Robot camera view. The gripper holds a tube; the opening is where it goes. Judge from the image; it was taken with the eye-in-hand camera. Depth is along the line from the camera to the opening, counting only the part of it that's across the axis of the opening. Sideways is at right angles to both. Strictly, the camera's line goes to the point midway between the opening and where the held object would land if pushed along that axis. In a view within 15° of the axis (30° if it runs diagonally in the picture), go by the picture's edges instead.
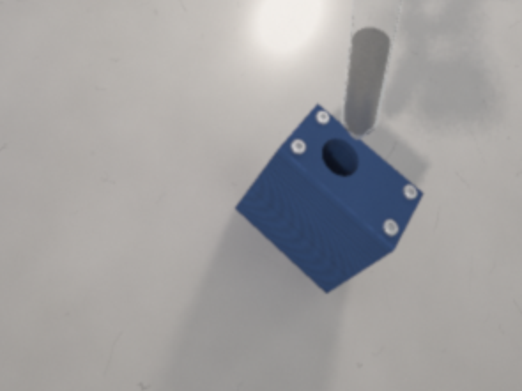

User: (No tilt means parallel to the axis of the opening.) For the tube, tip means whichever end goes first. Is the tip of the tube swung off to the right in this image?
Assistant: Yes.

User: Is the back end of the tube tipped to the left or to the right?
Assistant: left

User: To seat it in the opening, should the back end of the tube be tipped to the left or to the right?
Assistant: right
